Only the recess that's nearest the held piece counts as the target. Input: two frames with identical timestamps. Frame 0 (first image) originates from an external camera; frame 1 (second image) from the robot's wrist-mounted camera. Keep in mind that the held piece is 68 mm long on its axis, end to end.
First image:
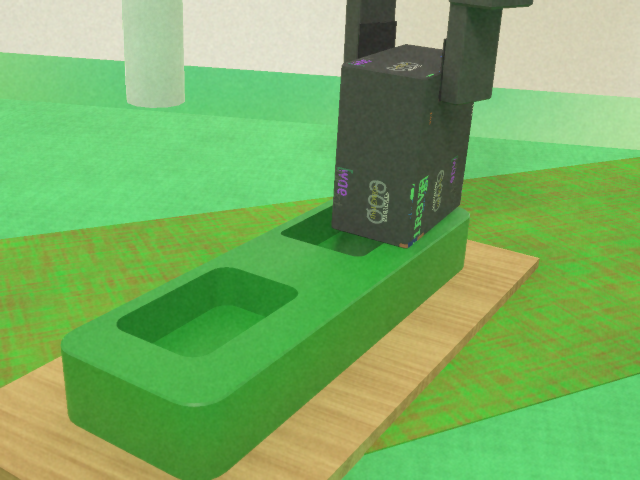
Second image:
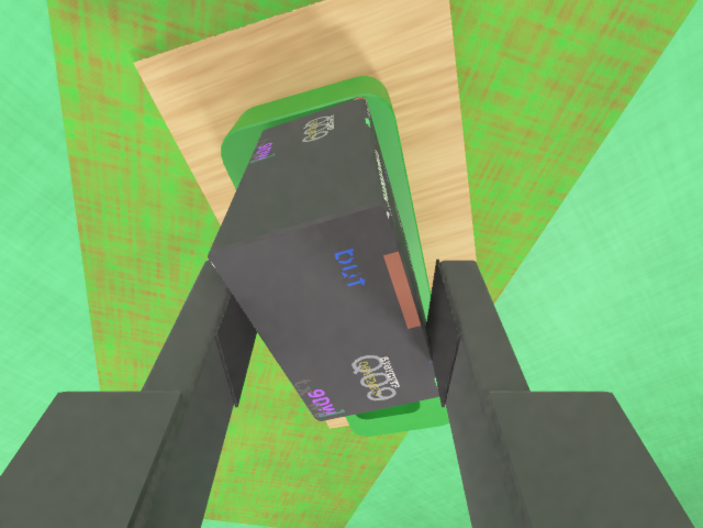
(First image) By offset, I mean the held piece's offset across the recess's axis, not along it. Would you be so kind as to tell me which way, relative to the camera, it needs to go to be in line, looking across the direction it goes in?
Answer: Toward the camera
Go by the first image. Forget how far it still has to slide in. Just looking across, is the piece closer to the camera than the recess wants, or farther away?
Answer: farther away
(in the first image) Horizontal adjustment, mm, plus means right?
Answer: -17.2 mm
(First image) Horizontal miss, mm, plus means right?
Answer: 17.2 mm
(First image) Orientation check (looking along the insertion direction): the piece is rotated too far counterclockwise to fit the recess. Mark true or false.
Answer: True
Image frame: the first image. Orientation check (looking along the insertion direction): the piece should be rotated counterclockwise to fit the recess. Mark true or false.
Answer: False
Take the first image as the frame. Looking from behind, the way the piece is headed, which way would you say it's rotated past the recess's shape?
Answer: Counterclockwise.
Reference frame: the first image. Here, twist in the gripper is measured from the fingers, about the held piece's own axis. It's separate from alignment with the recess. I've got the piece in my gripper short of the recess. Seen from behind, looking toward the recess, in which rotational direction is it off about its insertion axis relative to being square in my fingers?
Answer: Counter-clockwise
